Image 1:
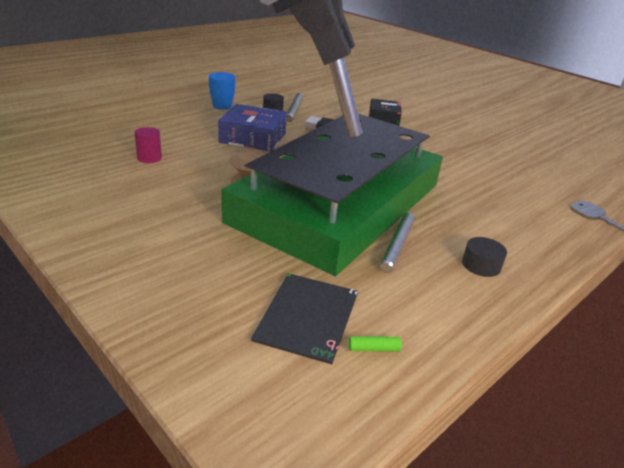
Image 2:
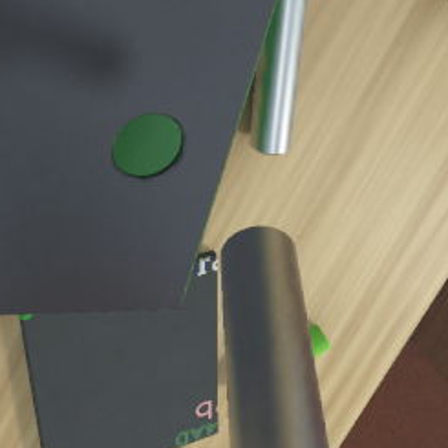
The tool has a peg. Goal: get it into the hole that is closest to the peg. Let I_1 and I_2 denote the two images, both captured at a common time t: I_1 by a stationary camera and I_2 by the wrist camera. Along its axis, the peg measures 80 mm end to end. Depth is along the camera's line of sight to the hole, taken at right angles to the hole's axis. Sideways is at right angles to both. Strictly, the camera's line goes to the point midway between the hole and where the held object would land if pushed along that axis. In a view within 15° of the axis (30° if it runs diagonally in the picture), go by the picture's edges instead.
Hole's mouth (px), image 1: (344, 177)
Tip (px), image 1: (355, 135)
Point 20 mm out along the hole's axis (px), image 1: (347, 153)
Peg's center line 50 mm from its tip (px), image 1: (338, 68)
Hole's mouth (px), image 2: (150, 148)
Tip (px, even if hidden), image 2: (257, 250)
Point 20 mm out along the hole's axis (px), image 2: (192, 207)
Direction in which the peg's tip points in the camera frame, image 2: [-0.16, -0.57, 0.81]
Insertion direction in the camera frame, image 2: [-0.50, -0.47, 0.73]
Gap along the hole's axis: 35.2 mm
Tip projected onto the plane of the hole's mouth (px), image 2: (172, 139)
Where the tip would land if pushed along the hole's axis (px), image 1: (349, 178)
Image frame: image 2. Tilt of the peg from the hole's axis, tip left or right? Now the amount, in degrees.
Right, 19.8°
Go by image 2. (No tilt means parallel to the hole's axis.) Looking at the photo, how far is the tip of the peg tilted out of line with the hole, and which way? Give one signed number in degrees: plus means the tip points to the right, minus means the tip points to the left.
19.8°
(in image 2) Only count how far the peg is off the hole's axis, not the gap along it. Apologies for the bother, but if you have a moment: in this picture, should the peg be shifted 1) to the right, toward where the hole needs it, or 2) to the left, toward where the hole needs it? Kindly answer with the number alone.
2
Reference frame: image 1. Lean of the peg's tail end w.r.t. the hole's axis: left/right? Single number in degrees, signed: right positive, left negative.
-20.9
